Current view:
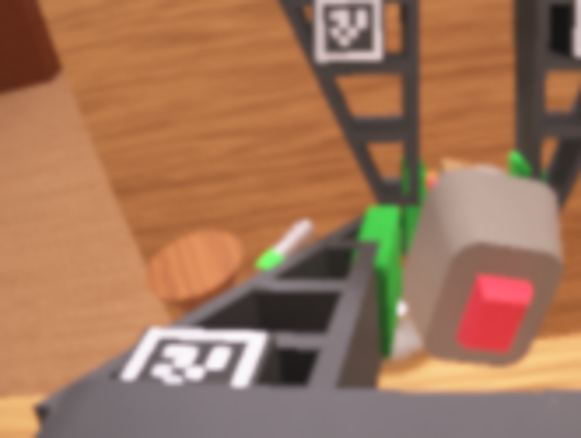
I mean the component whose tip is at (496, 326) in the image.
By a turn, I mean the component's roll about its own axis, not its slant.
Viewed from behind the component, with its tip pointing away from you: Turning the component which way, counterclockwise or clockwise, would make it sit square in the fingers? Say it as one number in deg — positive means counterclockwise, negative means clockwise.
-14
